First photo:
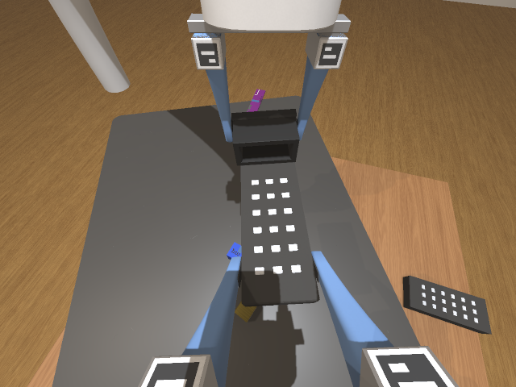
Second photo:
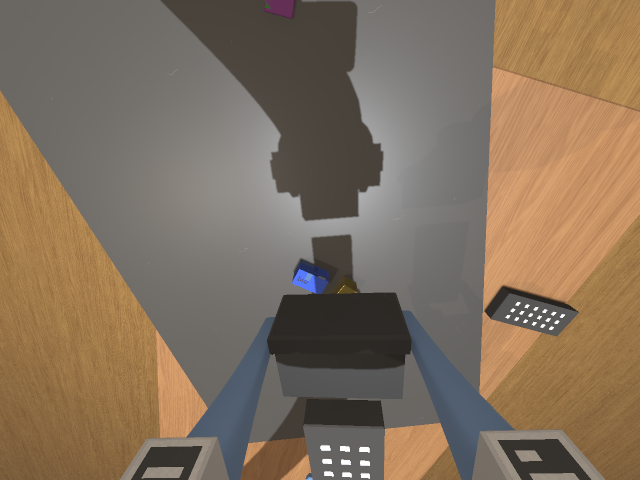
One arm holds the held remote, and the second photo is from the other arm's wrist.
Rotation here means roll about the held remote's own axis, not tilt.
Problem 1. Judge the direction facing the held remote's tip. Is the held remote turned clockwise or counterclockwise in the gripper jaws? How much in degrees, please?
3 degrees counterclockwise
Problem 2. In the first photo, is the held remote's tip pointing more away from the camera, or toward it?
away
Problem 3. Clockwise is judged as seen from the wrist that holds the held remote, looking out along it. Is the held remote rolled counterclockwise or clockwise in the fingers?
clockwise
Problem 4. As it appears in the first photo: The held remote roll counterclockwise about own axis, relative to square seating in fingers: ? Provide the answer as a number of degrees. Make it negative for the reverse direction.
-3
